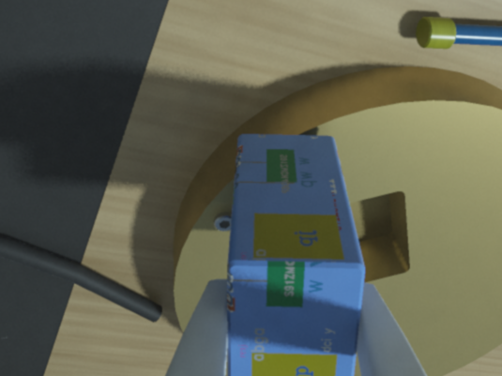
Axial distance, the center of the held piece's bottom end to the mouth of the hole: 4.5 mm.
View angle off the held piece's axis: 36 degrees
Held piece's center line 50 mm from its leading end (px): (292, 331)
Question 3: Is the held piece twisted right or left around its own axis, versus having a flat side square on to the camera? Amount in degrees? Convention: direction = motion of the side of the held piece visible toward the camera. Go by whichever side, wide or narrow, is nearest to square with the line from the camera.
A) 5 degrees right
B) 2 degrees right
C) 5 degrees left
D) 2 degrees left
A
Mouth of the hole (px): (366, 242)
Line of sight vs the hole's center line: 51 degrees
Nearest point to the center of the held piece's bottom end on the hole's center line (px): (370, 253)
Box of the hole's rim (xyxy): [317, 189, 410, 291]
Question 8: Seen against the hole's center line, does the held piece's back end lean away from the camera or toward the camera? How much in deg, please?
Toward, 10 degrees
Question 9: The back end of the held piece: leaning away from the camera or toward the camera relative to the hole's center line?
Toward
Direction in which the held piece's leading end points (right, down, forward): [0.02, -0.35, 0.94]
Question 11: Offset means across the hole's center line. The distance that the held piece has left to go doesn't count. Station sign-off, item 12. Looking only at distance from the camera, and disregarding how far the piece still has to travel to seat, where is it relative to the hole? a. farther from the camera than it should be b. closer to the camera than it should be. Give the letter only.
b
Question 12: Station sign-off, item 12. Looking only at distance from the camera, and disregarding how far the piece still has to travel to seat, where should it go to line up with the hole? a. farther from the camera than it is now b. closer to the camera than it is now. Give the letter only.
a
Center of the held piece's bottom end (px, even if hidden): (284, 190)
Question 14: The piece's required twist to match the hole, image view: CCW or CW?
CCW
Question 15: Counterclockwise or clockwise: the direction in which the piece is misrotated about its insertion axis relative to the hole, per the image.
clockwise
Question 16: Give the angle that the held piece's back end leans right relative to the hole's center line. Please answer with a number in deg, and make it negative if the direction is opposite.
-6
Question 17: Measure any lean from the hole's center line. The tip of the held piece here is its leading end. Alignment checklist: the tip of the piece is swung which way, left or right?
right
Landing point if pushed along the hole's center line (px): (281, 180)
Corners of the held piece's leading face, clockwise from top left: (240, 134), (332, 136), (324, 242), (240, 240)
